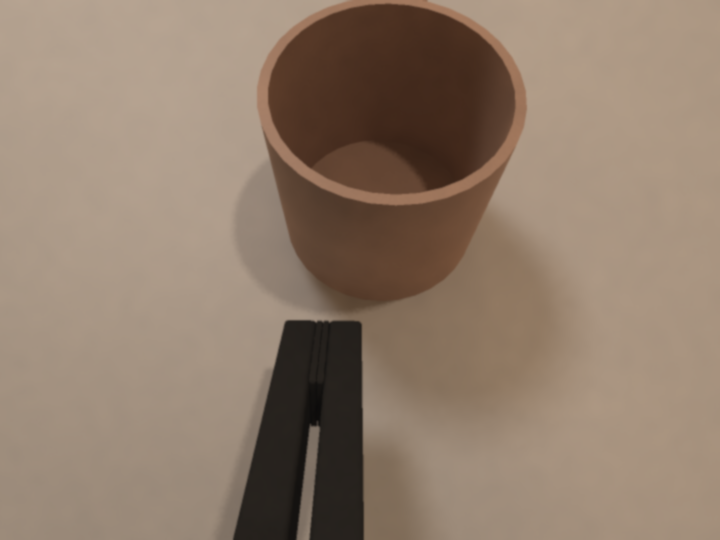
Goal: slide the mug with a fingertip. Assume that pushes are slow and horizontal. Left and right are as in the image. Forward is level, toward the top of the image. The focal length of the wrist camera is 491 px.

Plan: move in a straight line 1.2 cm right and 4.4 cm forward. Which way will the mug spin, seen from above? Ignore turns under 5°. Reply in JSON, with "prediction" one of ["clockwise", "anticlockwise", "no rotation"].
{"prediction": "no rotation"}

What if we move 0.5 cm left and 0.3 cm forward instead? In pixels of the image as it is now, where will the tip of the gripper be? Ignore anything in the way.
[309, 331]

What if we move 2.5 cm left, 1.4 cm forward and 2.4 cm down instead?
[262, 323]

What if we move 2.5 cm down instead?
[327, 359]

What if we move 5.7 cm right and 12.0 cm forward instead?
[466, 65]
